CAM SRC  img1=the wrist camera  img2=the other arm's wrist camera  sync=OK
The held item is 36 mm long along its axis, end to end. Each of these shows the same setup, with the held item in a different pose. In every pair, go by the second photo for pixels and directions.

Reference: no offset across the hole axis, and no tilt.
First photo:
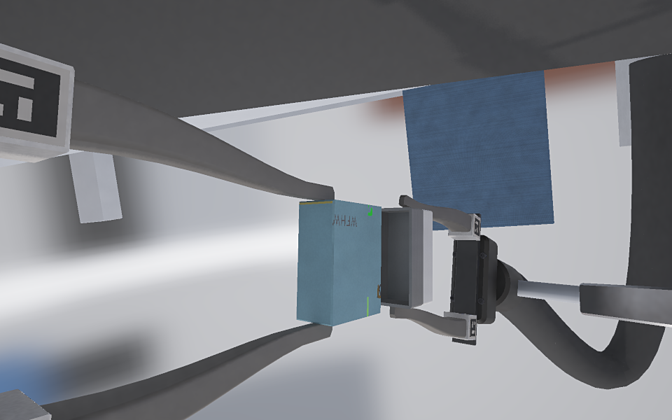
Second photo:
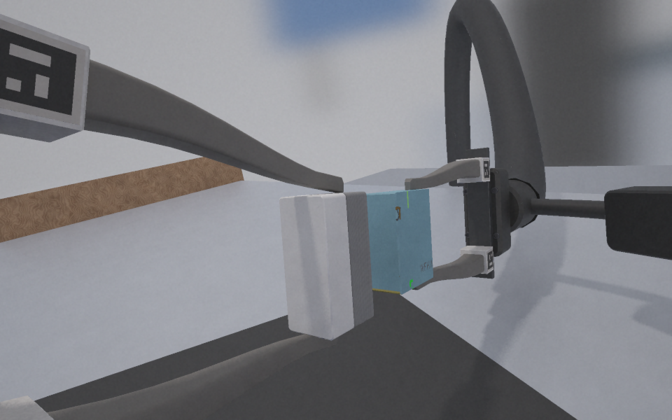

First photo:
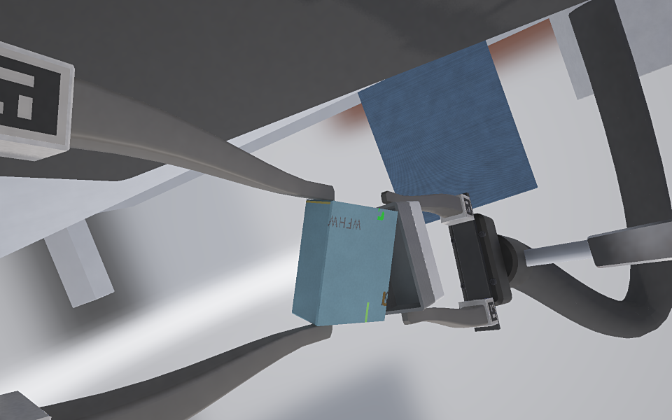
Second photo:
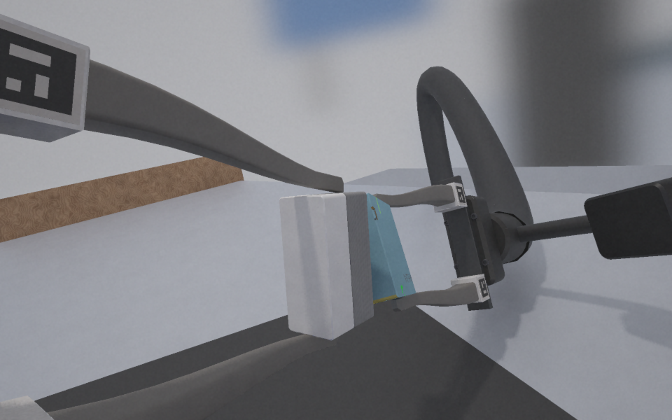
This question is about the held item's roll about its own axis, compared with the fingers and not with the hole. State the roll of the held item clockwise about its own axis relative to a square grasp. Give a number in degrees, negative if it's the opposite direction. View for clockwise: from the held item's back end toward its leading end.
5.8

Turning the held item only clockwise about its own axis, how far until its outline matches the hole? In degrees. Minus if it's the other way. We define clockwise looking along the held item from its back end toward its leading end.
-18.7
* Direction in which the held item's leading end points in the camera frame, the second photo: [-0.40, -0.14, -0.91]
